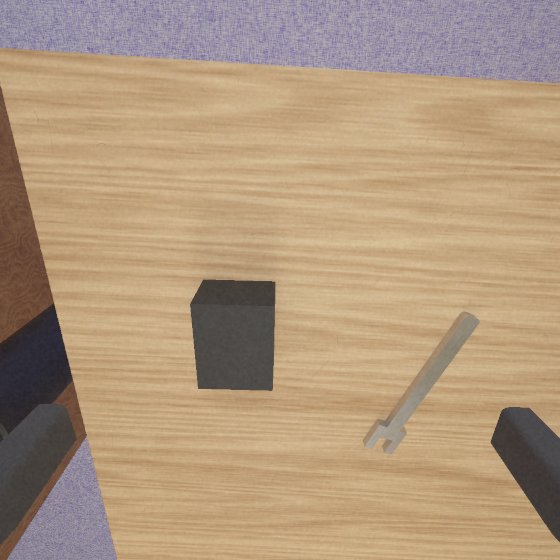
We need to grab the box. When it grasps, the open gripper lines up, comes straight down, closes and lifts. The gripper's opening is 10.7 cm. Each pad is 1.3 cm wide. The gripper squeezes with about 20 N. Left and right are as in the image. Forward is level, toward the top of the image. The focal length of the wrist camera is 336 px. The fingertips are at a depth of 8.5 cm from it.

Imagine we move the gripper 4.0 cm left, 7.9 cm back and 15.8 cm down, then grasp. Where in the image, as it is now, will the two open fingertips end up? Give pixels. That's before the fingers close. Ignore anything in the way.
(163, 337) and (300, 337)

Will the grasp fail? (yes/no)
no
